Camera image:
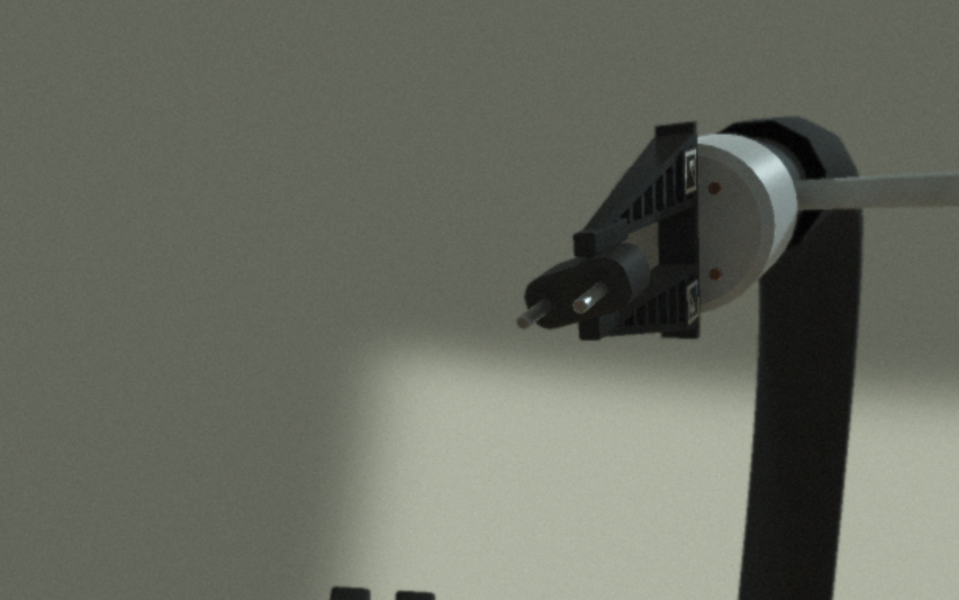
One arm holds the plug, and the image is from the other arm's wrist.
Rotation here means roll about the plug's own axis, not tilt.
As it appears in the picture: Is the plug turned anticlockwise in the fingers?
Yes
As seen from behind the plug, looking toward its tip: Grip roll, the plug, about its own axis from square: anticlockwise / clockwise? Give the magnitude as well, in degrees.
Clockwise, 16 degrees
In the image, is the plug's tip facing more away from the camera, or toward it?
Toward
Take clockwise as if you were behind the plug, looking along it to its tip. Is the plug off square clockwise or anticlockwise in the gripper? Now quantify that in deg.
Clockwise, 16 degrees
